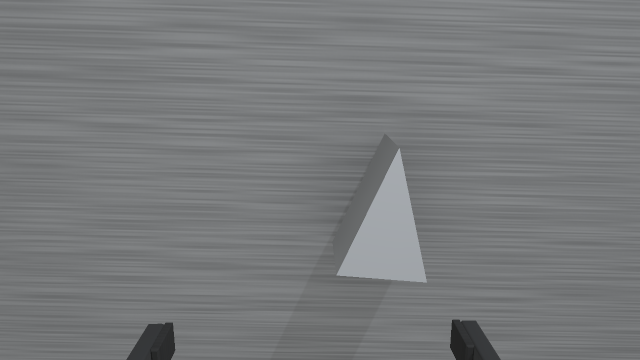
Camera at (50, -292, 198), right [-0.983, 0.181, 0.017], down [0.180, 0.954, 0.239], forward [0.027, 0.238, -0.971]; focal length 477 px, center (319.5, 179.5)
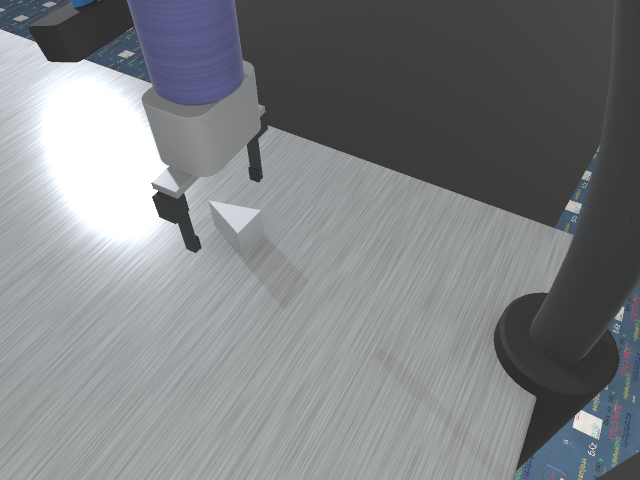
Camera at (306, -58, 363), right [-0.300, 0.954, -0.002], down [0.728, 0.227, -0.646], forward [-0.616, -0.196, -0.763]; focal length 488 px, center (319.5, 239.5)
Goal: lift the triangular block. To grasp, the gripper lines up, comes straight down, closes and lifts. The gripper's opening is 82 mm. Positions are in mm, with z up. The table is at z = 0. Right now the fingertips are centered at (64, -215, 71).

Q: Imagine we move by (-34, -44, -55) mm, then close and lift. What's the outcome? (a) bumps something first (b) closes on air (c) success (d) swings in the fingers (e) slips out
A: c
